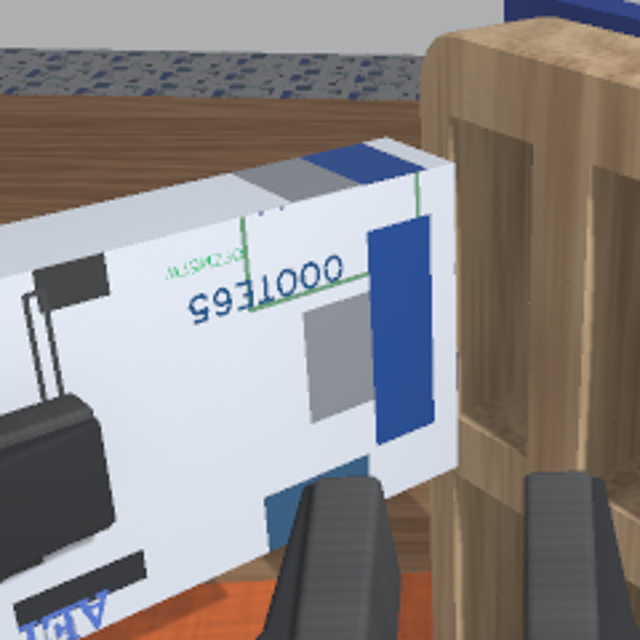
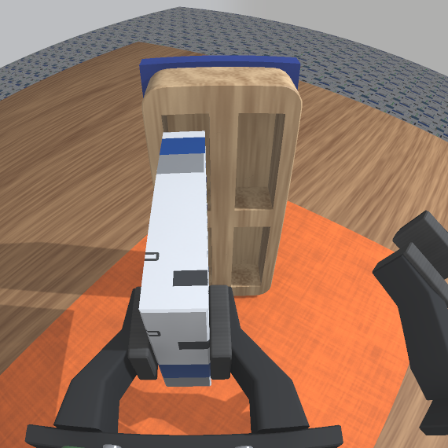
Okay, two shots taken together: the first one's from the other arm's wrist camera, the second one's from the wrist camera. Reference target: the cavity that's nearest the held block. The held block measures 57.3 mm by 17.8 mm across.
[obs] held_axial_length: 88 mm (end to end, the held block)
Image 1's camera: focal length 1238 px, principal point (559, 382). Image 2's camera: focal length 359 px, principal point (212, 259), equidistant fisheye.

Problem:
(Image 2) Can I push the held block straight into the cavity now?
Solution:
Yes. It's lined up and straight, so slide it straight in.
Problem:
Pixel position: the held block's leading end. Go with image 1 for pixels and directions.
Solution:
(426, 306)
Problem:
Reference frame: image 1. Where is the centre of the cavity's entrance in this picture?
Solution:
(489, 292)
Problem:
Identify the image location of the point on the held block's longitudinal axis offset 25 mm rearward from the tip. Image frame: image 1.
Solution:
(306, 347)
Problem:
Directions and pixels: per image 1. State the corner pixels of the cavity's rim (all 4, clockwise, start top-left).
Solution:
(448, 115), (533, 143), (527, 458), (452, 415)
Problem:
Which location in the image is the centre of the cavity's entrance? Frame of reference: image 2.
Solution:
(188, 167)
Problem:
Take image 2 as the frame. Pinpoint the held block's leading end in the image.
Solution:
(187, 182)
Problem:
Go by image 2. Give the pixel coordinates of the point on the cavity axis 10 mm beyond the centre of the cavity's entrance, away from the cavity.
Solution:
(187, 179)
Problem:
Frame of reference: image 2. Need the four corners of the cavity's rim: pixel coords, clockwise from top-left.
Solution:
(161, 115), (209, 113), (210, 211), (172, 212)
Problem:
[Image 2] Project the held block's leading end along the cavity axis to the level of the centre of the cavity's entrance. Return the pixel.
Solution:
(188, 165)
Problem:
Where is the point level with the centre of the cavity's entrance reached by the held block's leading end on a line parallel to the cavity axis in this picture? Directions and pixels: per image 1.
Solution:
(489, 285)
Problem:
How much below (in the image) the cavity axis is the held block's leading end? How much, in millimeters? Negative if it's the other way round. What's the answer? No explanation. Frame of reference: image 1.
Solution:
-1.2
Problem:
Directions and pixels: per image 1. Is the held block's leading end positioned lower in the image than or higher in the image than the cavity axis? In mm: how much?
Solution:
1.2 mm higher
